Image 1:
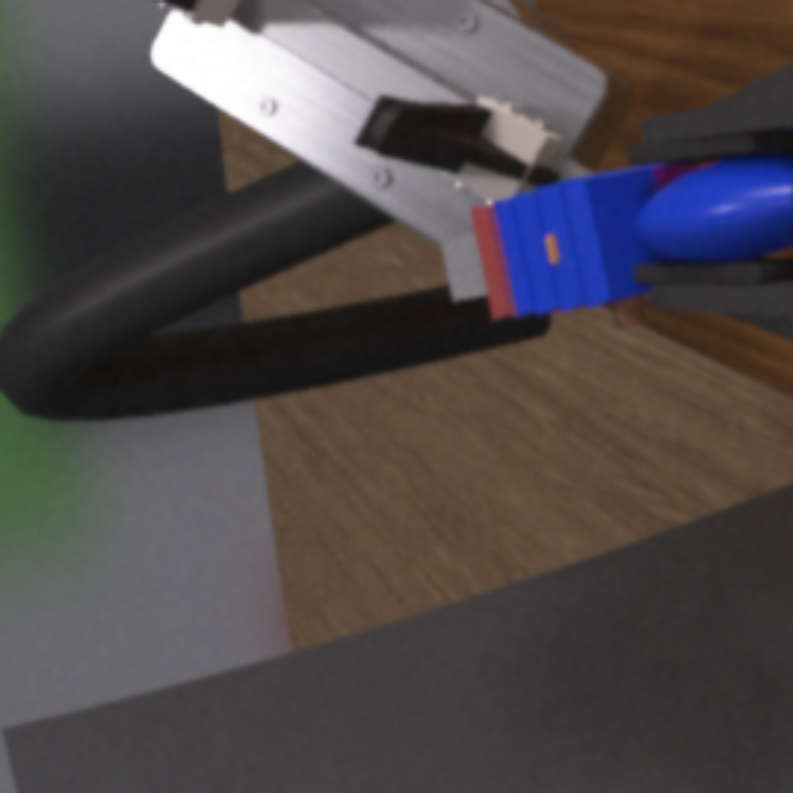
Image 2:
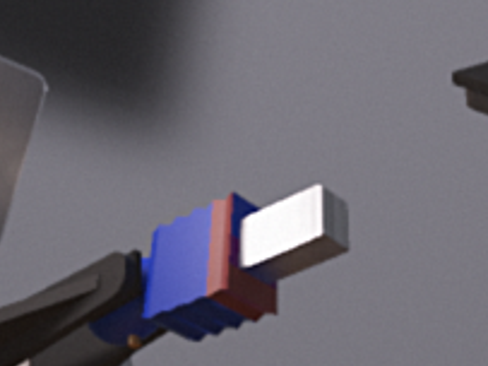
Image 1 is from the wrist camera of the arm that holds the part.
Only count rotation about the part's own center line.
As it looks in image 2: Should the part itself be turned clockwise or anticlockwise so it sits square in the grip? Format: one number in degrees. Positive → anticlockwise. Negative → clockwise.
6

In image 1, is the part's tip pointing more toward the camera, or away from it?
away

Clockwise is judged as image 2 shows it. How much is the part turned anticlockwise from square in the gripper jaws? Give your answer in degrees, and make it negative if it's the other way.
-6

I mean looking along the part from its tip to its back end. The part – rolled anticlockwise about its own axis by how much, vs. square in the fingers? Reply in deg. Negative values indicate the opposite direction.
-6

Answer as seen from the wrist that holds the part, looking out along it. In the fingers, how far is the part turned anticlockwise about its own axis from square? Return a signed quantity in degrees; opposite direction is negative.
6
